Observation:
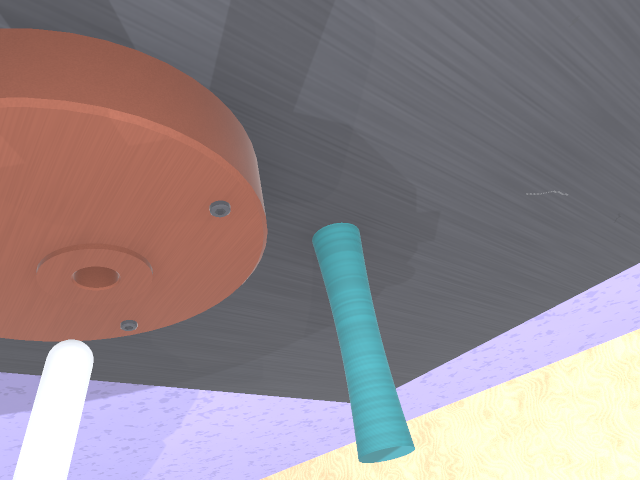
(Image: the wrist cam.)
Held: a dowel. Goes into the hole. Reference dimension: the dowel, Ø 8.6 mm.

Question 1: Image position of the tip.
(75, 341)

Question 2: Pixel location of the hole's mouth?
(96, 278)

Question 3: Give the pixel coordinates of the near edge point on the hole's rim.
(97, 267)

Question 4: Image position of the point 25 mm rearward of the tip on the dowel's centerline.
(41, 473)

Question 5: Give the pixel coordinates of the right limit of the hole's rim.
(118, 279)

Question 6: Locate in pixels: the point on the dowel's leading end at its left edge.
(64, 340)

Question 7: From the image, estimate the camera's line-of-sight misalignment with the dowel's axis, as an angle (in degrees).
68°

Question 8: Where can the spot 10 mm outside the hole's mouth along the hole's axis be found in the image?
(94, 319)

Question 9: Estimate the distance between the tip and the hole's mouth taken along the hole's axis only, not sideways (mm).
16.3 mm

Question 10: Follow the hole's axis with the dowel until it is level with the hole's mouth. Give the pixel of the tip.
(79, 272)

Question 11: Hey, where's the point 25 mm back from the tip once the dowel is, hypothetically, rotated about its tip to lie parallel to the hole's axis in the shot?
(67, 471)

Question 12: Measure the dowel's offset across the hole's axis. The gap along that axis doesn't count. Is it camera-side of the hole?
Yes.

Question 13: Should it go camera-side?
No.

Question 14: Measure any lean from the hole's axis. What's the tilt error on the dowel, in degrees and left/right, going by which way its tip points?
10° right

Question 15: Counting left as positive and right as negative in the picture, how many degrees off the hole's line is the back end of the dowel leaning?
10°

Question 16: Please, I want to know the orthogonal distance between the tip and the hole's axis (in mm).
4.4 mm

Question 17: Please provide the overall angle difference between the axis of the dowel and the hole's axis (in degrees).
10°
